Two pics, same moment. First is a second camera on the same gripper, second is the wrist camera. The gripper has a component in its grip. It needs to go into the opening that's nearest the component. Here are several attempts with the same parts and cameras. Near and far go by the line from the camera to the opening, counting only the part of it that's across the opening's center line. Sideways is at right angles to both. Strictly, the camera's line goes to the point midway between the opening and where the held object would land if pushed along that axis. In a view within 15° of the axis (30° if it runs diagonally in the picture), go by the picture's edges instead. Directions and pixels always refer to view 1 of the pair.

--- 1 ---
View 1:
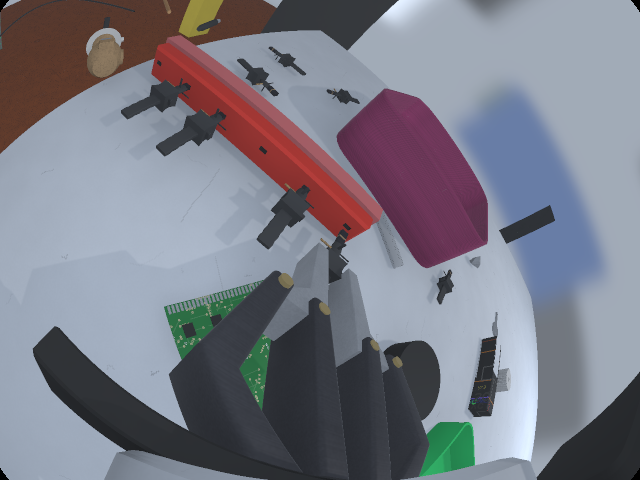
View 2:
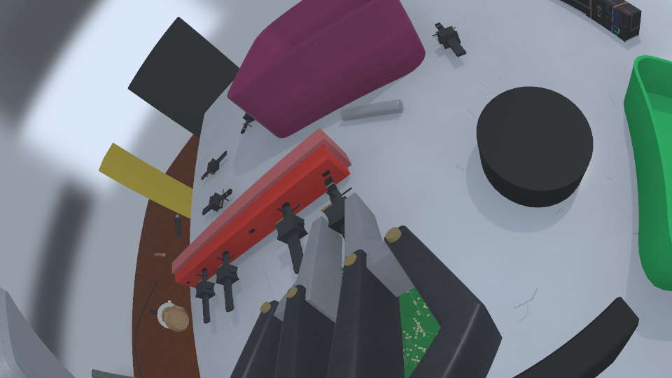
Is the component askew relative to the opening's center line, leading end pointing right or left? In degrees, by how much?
0.0°
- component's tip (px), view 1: [344, 232]
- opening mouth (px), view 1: [346, 226]
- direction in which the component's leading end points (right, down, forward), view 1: [0.38, -0.67, 0.64]

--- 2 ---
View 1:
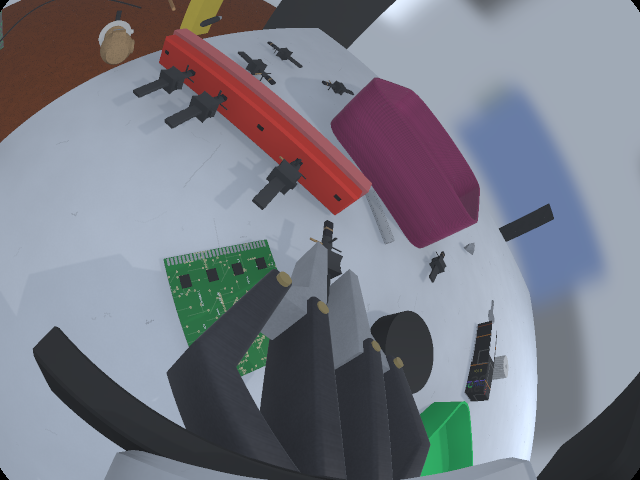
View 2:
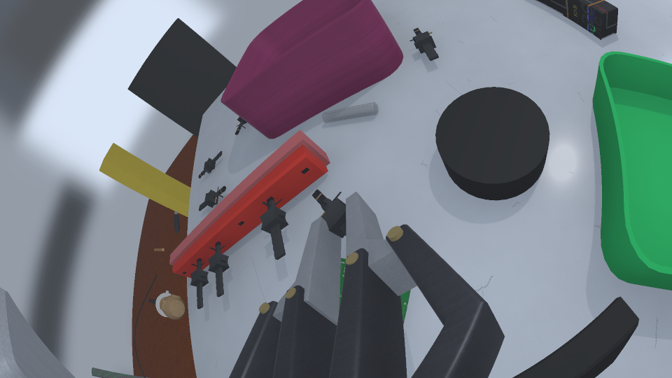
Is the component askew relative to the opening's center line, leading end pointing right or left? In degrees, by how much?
18.9° left
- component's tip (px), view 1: [328, 222]
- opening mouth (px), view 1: [337, 197]
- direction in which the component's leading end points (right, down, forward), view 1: [0.10, -0.83, 0.55]

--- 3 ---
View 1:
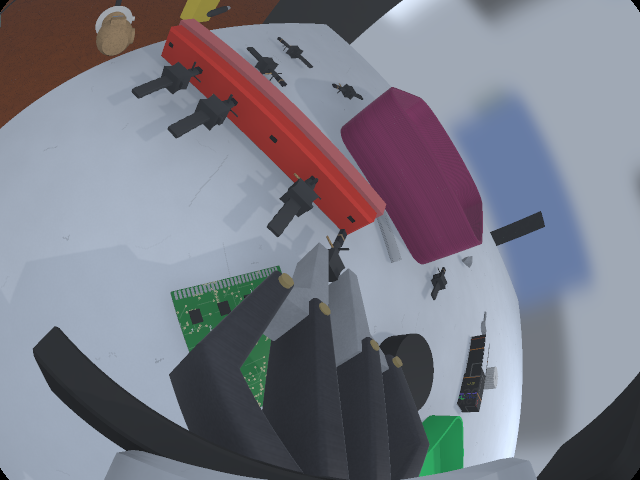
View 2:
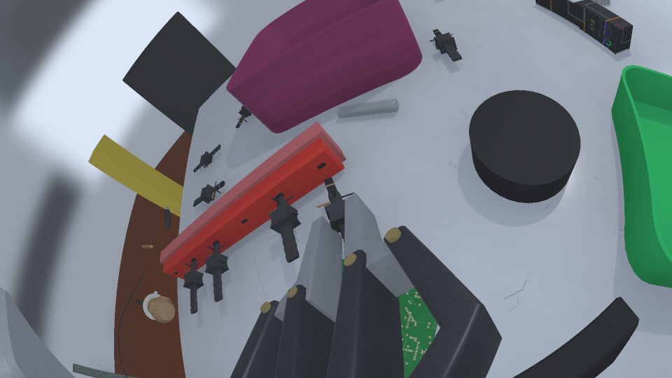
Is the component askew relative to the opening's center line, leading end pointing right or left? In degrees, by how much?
0.0°
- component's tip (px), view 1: [343, 232]
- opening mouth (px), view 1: [351, 219]
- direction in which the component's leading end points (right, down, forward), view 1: [0.38, -0.67, 0.64]

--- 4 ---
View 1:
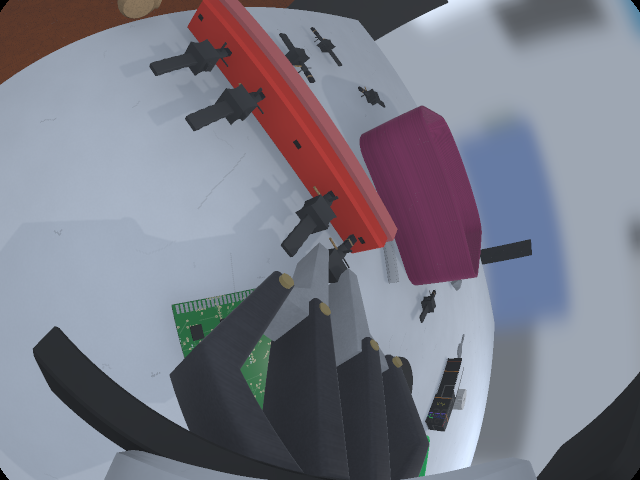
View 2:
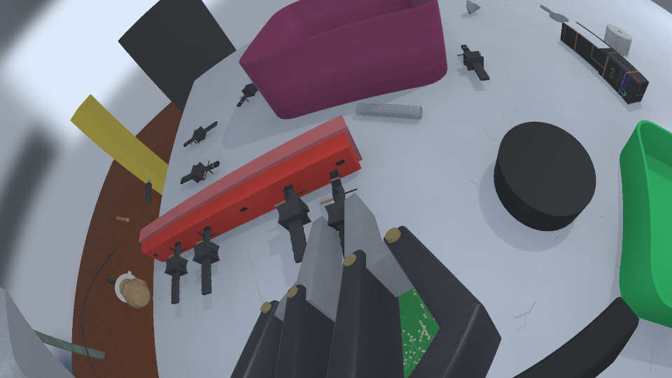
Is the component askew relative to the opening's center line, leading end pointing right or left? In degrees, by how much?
8.3° right
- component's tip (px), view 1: [353, 237]
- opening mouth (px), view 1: [361, 240]
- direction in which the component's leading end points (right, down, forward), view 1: [0.56, -0.55, 0.62]
